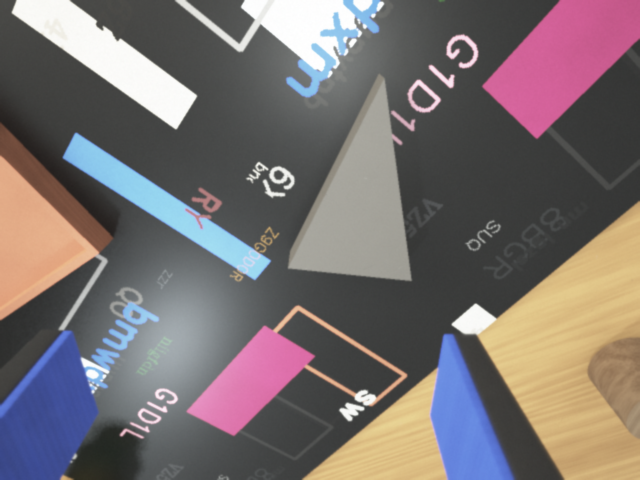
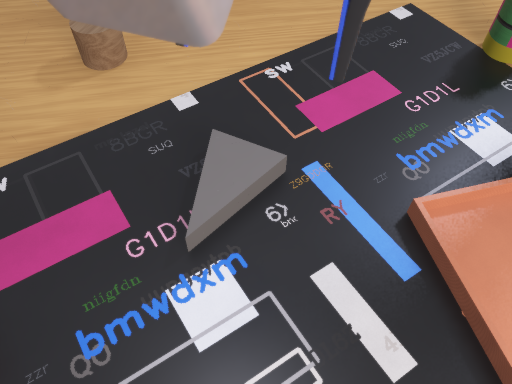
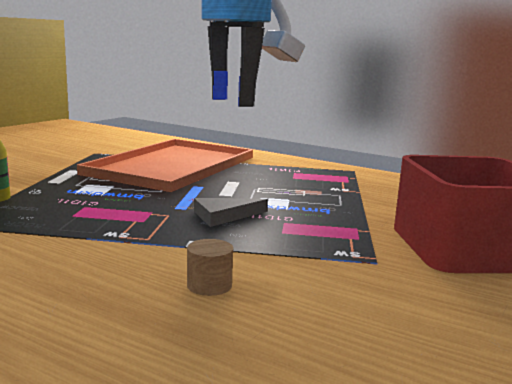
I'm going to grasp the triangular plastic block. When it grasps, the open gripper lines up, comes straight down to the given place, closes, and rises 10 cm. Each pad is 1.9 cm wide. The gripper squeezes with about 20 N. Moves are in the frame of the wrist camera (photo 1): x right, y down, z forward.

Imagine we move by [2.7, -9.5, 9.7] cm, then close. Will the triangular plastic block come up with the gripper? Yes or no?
Yes

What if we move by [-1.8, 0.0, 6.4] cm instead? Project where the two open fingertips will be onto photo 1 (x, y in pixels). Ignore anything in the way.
[138, 311] and [325, 313]

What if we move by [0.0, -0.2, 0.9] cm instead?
[113, 348] and [423, 350]
